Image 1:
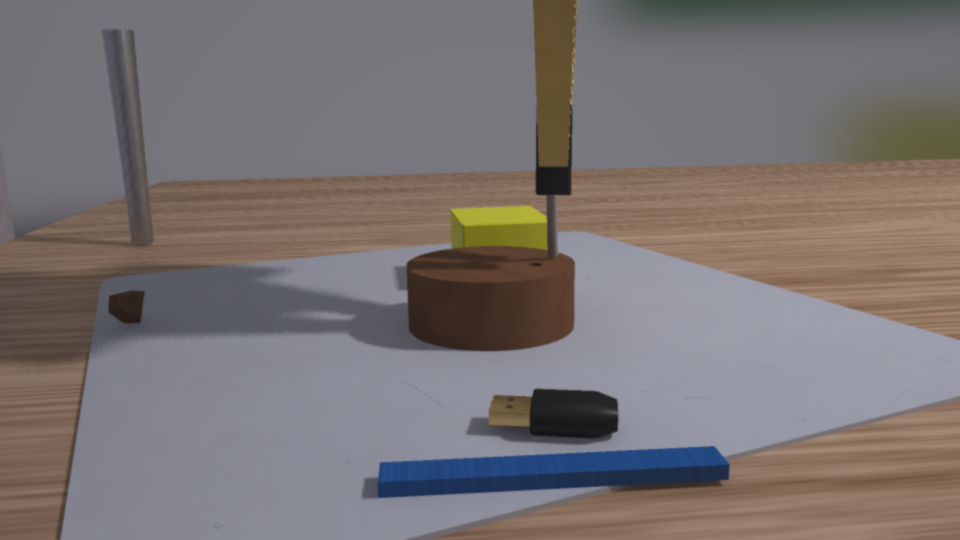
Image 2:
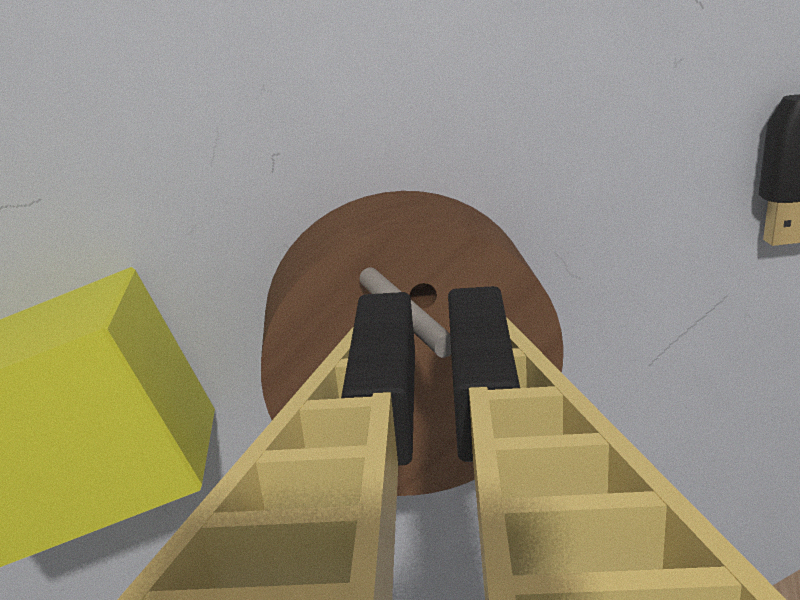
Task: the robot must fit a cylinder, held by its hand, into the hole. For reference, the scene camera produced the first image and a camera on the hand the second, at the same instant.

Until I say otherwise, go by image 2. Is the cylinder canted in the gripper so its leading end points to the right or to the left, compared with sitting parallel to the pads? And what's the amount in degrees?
left, 26 deg
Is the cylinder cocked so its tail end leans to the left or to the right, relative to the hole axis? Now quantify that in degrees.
right, 17 deg
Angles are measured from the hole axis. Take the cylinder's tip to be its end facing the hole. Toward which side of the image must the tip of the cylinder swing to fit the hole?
Right
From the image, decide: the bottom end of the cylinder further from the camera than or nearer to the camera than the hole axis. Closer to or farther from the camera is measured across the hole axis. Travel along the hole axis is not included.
nearer
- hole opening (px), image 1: [535, 264]
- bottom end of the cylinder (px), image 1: [552, 254]
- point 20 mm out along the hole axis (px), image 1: [535, 215]
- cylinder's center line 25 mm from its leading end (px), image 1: [551, 200]
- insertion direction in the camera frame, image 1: [0.02, 0.97, 0.23]
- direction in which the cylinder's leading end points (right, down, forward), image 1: [0.06, 0.86, 0.51]
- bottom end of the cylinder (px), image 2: [369, 277]
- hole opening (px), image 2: [423, 295]
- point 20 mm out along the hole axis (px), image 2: [437, 337]
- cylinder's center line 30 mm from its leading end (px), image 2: [431, 332]
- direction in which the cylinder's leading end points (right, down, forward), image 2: [-0.41, -0.36, 0.84]
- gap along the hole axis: 1.7 mm
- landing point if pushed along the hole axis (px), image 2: [368, 274]
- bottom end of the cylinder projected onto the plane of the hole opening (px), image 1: [552, 258]
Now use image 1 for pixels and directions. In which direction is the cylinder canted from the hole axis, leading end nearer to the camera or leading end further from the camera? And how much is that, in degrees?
further, 18 deg
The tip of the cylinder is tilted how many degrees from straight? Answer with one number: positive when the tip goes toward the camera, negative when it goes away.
-18°
